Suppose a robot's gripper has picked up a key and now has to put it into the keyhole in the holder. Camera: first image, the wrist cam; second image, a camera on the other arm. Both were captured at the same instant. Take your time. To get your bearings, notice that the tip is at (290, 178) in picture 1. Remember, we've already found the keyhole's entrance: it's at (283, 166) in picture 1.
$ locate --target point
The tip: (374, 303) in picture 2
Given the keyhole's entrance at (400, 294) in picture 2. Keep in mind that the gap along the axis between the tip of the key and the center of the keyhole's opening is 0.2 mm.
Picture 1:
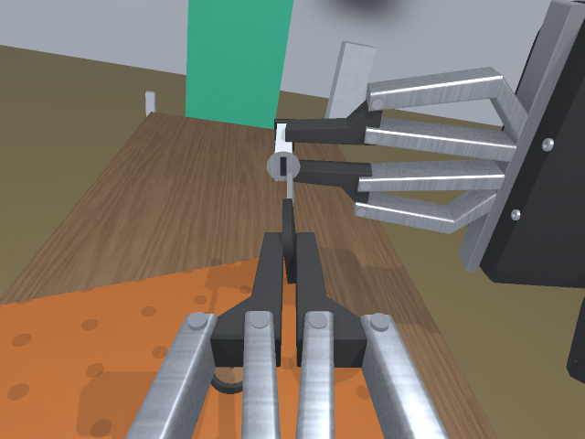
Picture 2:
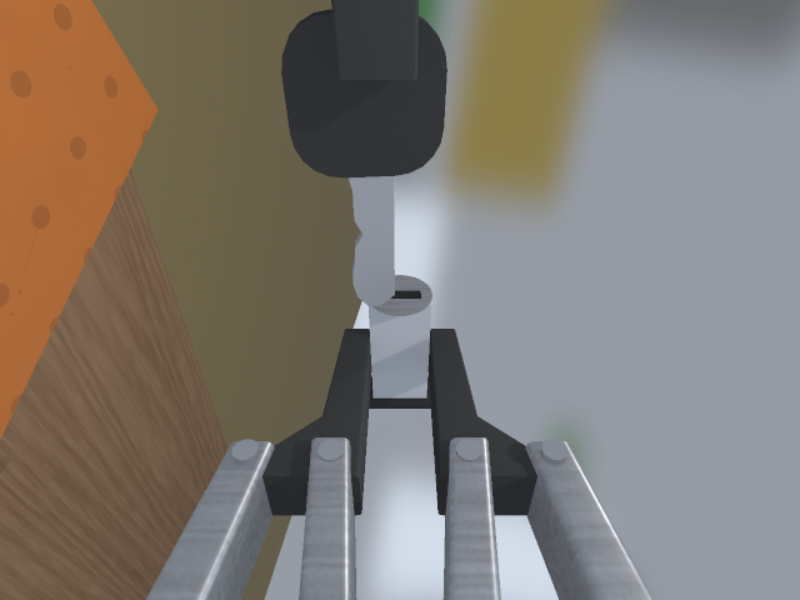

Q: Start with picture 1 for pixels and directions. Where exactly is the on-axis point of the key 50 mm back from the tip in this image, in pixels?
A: (290, 250)
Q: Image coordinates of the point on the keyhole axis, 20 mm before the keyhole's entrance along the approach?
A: (282, 190)
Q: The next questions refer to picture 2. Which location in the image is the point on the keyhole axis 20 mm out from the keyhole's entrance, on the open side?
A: (400, 218)
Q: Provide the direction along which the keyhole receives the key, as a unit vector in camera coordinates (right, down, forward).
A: [0.00, 0.77, 0.64]
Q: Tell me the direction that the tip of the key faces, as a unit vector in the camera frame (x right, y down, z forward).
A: [0.00, 0.77, 0.64]
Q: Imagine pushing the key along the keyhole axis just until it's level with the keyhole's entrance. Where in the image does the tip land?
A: (374, 303)
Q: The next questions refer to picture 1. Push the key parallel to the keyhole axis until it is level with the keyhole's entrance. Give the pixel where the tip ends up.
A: (290, 177)
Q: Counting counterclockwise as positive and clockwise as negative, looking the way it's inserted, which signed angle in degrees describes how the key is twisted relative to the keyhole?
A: 5°
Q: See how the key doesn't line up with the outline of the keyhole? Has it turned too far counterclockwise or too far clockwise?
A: counterclockwise
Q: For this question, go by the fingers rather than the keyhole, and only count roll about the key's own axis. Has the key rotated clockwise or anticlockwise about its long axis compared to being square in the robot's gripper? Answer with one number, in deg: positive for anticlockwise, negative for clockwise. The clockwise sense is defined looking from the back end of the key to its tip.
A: 5
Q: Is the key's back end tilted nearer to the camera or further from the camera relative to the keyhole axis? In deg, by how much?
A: 0°
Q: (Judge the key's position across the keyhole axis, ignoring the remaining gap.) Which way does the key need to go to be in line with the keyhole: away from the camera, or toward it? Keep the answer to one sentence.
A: It needs to go toward the camera.
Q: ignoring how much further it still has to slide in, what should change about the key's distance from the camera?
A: make it closer
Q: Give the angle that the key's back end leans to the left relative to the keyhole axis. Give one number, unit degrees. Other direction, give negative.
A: 0
